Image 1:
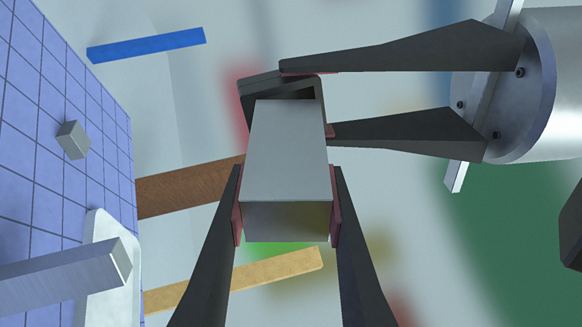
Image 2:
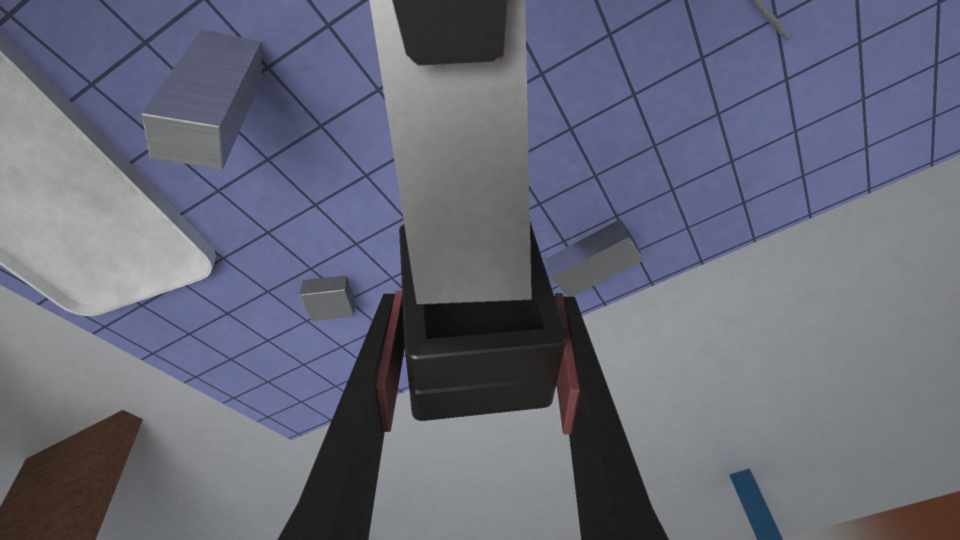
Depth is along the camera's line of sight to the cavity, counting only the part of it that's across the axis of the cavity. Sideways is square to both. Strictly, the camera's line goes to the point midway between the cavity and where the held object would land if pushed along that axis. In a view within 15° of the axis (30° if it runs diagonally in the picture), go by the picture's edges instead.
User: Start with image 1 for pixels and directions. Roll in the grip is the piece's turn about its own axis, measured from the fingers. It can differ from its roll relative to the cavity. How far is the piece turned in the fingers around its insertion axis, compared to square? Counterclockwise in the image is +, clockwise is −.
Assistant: 2°
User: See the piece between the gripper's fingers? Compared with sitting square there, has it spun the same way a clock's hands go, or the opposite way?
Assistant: It has spun the opposite way to a clock's hands, by 2°.
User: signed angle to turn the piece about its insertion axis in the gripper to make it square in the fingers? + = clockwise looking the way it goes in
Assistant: +2°
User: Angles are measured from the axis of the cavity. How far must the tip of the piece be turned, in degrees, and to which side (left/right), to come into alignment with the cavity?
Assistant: 14 degrees, left
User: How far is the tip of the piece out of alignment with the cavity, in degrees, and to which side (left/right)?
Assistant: 14 degrees, right
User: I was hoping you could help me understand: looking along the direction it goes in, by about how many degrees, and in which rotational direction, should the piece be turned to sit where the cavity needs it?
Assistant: 9° counterclockwise
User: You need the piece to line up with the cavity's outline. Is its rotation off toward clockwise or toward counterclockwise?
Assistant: It's off toward clockwise.
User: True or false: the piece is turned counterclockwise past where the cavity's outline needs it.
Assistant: False
